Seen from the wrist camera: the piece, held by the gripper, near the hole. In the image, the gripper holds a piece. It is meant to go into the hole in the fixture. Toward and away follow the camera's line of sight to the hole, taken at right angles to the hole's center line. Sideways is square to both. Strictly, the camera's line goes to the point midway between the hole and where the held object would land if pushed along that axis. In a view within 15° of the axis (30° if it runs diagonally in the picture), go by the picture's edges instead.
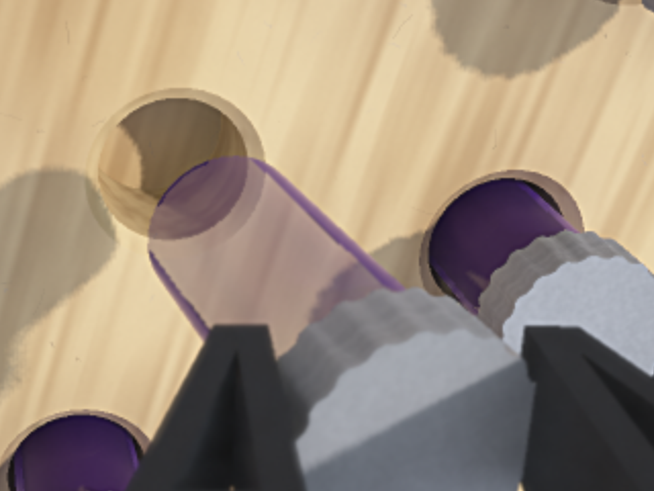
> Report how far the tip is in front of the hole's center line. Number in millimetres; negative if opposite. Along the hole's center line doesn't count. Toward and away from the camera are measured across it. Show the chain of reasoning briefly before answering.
Tip at [221, 228], hole at [175, 175]
Gap along the axis ≈ 25.7 mm
Pushed straight in, it lands at [182, 147]
Its miss has a component of 23.1 px toward the viewer
Scale that way ≈ 7.3 px/mm
Offset = 23.1 / 7.3 = 3.2 mm
Final answer: 3.2
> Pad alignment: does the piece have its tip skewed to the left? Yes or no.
yes
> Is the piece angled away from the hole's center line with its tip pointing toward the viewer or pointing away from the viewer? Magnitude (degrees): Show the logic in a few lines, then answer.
Tip at [221, 228]
30 mm back along its center line: [337, 360]
If it were straight, that would be at [288, 365]
The difference has a component of 18.4 px away from the viewer
At about 9.7 px/mm, that's 18.4 / 9.7 = 1.9 mm
Its back end leans asin(1.9 / 30) = 4° that way, so its tip points toward the viewer
Final answer: toward, 4°
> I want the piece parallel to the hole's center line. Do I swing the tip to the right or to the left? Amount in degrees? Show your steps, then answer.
Tip at [221, 228]
30 mm back along its center line: [337, 360]
If it were straight, that would be at [288, 365]
The difference has a component of 46.1 px to the right
At about 11.46 px/mm, that's 46.1 / 11.46 = 4.0 mm
Its back end leans asin(4.0 / 30) = 8° that way, so its tip points to the left
Final answer: right, 8°
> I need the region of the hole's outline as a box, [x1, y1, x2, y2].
[100, 102, 251, 245]
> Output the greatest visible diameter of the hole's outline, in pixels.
154 px
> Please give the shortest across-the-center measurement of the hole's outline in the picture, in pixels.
140 px
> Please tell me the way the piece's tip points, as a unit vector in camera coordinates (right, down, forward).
[-0.29, -0.38, 0.88]
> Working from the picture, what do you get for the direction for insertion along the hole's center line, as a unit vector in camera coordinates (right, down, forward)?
[-0.14, -0.39, 0.91]
